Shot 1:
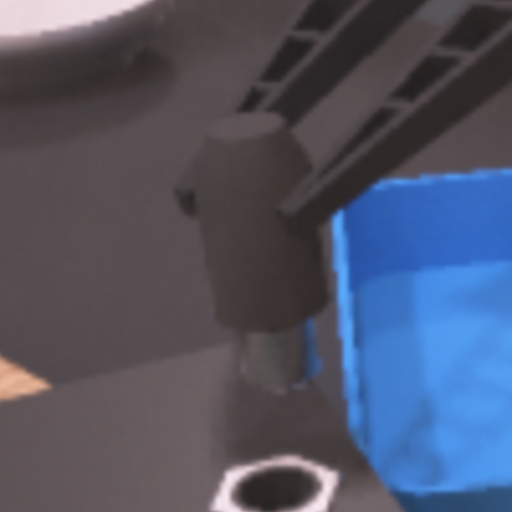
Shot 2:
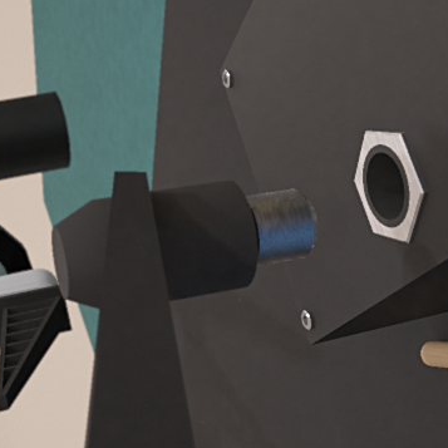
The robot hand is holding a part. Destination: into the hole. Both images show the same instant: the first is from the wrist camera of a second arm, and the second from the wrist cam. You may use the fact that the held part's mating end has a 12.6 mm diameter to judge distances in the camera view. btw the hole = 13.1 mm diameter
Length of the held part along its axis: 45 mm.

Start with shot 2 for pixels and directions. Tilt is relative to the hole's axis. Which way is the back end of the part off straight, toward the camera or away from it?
Toward the camera, by 2°.

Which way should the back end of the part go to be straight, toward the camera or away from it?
Away from the camera, by 2°.

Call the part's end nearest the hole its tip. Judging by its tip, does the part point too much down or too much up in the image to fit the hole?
down

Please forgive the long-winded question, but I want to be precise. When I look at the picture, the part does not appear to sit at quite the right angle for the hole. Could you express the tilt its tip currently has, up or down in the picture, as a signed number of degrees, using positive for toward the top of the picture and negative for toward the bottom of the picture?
-2°

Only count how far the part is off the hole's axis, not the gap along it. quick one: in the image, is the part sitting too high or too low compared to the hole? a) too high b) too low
b

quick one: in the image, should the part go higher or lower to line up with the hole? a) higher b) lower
a

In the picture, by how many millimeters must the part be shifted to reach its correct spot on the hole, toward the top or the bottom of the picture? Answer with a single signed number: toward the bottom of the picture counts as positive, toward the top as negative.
-3.6 mm

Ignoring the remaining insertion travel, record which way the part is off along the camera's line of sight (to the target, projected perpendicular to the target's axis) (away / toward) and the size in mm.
Toward, 3.9 mm

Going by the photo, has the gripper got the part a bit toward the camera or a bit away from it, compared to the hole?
A bit toward the camera, 3.9 mm.
